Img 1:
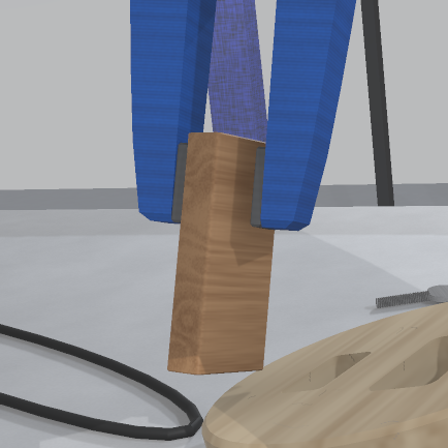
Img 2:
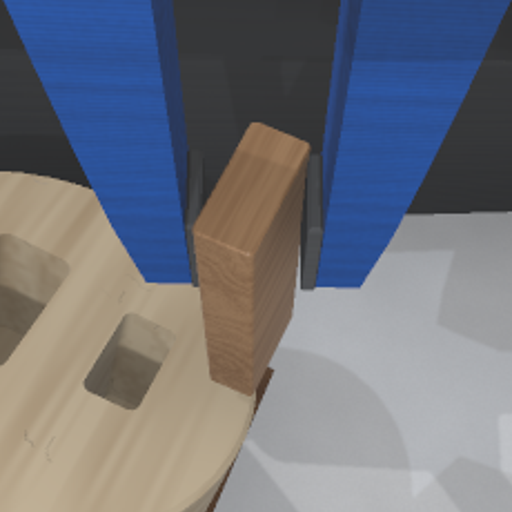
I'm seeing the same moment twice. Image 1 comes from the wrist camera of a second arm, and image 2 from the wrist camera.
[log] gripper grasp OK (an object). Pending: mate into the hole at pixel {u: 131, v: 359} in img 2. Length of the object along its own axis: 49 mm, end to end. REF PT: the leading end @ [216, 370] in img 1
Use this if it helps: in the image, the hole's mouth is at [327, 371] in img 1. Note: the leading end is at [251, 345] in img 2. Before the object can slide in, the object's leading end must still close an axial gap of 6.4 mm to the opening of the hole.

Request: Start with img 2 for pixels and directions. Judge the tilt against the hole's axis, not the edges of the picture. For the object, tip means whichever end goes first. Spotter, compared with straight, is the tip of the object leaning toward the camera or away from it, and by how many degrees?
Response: Away from the camera, 18°
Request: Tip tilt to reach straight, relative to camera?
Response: 18° toward the camera.
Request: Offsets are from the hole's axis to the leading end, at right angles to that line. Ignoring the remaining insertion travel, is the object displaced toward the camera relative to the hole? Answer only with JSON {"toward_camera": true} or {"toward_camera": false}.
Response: {"toward_camera": false}
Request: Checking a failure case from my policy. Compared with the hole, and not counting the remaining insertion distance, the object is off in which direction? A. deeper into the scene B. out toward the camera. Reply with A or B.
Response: A
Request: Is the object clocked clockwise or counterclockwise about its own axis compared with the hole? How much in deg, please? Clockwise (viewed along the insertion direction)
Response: 4° clockwise
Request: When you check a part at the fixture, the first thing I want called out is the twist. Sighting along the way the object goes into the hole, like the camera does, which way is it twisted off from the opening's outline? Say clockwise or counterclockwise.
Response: clockwise
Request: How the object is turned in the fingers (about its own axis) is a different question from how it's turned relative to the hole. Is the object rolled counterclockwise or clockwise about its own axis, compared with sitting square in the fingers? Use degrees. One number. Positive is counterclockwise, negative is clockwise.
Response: -24
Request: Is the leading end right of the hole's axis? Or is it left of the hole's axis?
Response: Right
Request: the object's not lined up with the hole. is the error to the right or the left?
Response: to the right
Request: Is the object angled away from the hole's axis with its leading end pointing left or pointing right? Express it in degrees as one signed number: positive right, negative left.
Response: 12
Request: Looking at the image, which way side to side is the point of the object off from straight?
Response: Right
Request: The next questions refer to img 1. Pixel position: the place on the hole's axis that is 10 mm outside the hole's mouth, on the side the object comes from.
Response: [314, 326]
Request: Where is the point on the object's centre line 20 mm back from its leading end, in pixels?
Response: [224, 274]
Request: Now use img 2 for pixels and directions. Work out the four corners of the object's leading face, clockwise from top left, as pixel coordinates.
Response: [251, 295], [294, 313], [251, 398], [208, 379]
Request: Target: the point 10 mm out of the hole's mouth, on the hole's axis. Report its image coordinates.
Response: [141, 326]
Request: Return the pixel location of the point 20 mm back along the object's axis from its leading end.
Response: [252, 293]
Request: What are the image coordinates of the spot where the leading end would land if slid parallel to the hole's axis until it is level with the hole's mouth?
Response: [242, 365]
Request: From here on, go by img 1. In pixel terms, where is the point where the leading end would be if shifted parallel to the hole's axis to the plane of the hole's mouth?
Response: [224, 399]
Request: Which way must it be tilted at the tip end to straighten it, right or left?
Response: right
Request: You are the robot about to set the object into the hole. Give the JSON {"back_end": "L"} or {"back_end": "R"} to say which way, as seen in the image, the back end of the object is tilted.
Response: {"back_end": "R"}
